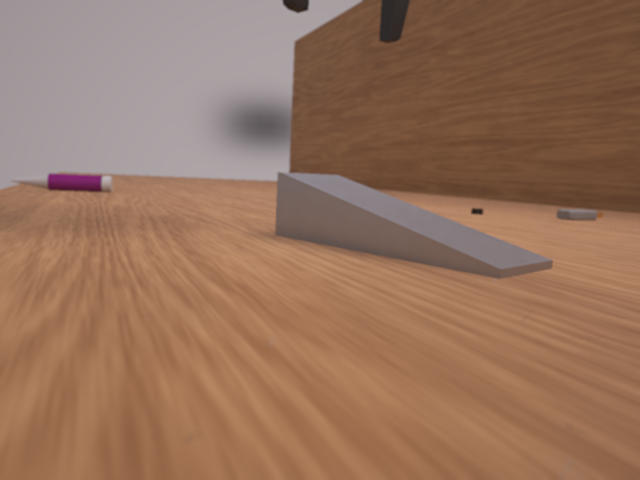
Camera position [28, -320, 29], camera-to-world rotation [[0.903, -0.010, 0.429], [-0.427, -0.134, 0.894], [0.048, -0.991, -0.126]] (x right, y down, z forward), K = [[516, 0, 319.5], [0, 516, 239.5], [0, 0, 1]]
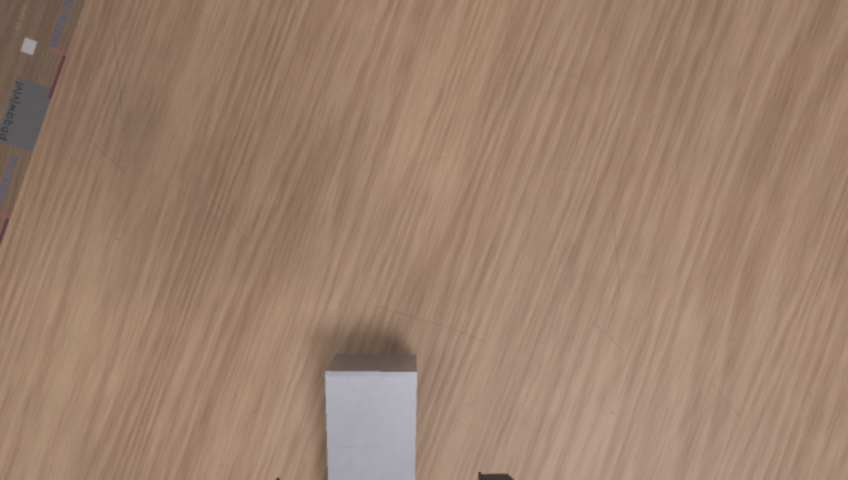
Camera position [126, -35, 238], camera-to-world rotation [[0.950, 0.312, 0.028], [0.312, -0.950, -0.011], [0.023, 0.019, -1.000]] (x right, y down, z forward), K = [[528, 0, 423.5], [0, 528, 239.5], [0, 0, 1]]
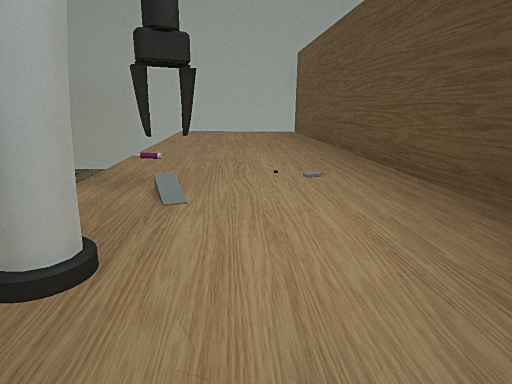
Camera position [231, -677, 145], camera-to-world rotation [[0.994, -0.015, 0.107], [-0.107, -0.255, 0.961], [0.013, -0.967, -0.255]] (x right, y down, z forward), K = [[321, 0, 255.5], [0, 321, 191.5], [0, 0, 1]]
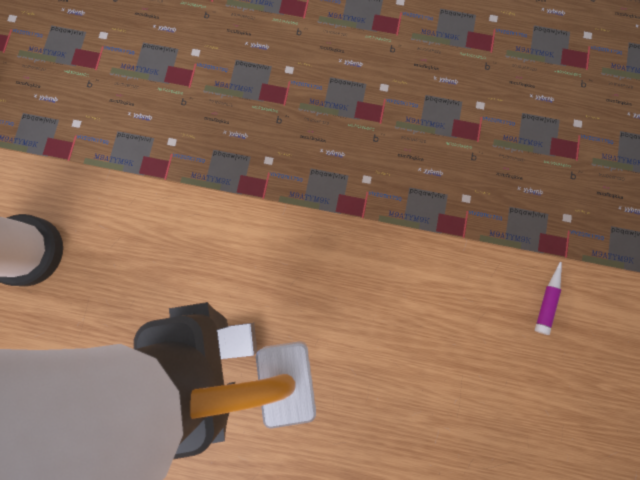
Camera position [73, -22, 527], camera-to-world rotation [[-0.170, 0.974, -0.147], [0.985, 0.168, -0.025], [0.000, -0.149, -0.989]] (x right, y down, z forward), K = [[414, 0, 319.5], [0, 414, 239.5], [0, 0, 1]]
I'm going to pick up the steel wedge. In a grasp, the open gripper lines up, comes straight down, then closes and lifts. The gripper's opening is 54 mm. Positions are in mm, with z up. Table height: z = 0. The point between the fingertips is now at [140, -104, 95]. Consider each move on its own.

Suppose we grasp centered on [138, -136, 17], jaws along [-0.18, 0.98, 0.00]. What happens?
A finger hits the steel wedge on the way in.

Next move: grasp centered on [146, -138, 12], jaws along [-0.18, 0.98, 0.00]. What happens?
A finger hits the steel wedge on the way in.

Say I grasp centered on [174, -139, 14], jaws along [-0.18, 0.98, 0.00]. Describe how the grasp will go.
The fingers miss it, and close on air.

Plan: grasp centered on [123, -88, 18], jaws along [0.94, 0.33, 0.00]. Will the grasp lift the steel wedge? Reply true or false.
false

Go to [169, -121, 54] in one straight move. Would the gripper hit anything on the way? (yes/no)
no
